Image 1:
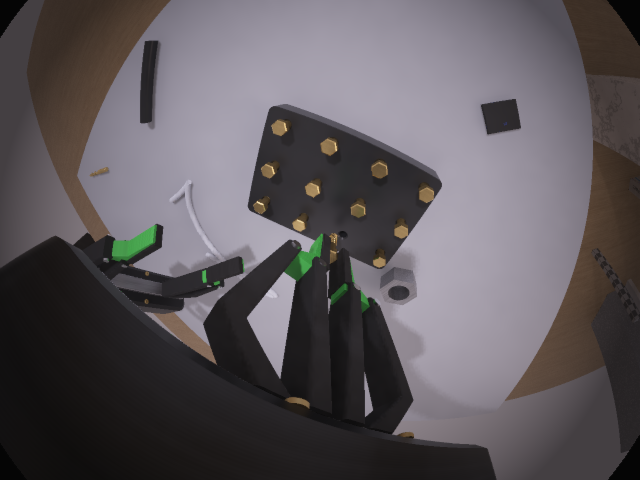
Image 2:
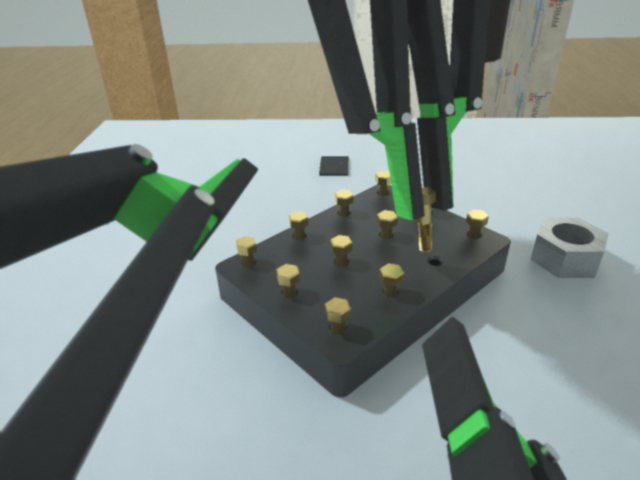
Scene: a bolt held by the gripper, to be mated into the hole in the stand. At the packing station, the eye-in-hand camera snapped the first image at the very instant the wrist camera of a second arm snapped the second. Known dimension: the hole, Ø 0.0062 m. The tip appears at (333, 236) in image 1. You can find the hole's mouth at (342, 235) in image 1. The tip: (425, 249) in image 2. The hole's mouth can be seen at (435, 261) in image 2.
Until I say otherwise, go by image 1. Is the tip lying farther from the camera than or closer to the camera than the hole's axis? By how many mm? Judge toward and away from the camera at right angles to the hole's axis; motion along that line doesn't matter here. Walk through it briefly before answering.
Image 1: tip at (333, 236), hole at (342, 235)
Image 2: tip at (425, 249), hole at (435, 261)
Let g be the gap along the axis, d the offset away from image 1's camera, and s the offset to the right in image 1
s ≈ -6.1 mm
In image 1 it looks 3.0 mm out along the axis: 0.59 g + 0.8 d + 0.02 s = 3.0
In image 2 it looks 4.7 mm out along the axis: 0.81 g - 0.25 d + 0.53 s = 4.7
Solving: g = 9.0 mm, d = -2.7 mm
Answer: closer, 2.7 mm
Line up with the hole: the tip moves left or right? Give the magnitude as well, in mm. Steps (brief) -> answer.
Tip at (333, 236), hole at (342, 235)
Gap along the axis ≈ 8.9 mm
Pushed straight in, it lands at (336, 229)
Its miss has a component of 7.9 px left
Scale that way ≈ 1.3 px/mm
Offset = 7.9 / 1.3 = 6.1 mm
Answer: right, 6.1 mm
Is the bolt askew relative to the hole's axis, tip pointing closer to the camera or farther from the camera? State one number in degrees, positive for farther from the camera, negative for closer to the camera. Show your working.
If it were straight, the bolt would be seen about 37° from end-on
It's seen about 27° from end-on
Its tail end leans 37 - 27 = 10° closer to the camera, so its tip points farther from the camera
Answer: 10
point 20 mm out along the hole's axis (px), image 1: (337, 251)
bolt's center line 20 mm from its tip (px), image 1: (331, 249)
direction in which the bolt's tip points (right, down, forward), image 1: [0.15, -0.45, 0.88]
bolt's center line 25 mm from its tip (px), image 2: (424, 199)
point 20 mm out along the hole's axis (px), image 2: (440, 226)
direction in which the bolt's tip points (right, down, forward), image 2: [0.12, 0.91, 0.40]
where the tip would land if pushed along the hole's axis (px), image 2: (424, 264)
